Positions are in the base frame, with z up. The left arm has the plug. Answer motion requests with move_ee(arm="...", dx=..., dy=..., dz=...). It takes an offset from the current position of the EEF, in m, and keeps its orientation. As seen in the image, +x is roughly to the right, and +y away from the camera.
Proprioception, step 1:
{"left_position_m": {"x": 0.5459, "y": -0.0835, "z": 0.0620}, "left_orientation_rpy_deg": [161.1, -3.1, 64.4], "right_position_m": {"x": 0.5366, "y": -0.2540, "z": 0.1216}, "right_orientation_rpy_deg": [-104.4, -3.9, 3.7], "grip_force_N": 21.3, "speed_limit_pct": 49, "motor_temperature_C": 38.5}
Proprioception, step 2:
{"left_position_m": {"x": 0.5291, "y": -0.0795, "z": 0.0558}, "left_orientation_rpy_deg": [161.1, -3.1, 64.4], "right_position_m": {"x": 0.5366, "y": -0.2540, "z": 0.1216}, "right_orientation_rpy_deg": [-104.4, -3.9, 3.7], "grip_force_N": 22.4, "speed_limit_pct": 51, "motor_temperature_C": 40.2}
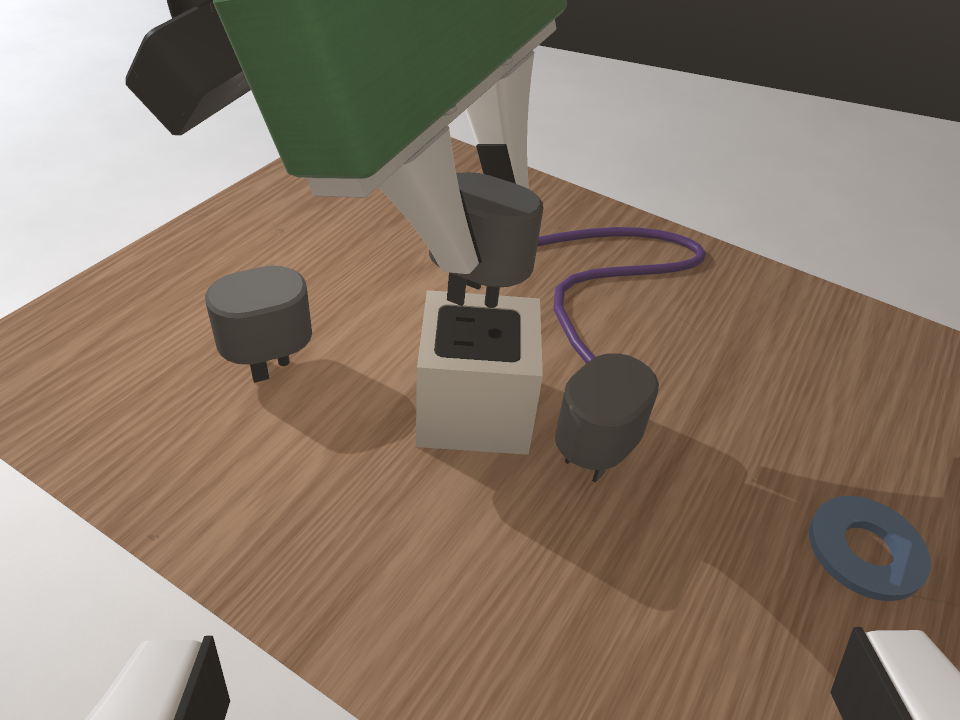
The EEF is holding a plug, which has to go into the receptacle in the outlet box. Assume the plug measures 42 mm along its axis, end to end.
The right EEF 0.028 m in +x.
move_ee(arm="right", dx=0.0280, dy=0.0000, dz=0.0000)
